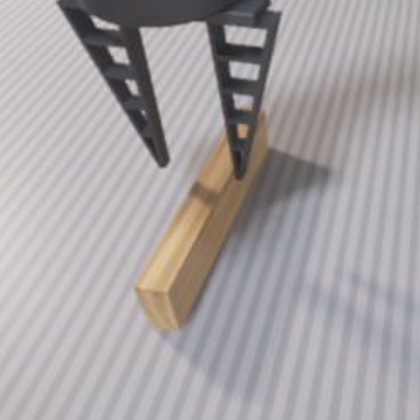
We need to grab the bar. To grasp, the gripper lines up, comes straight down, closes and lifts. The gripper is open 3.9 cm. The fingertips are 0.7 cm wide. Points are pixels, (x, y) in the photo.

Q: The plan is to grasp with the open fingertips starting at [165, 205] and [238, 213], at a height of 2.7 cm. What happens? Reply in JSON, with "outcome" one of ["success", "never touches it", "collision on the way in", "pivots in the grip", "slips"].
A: {"outcome": "success"}
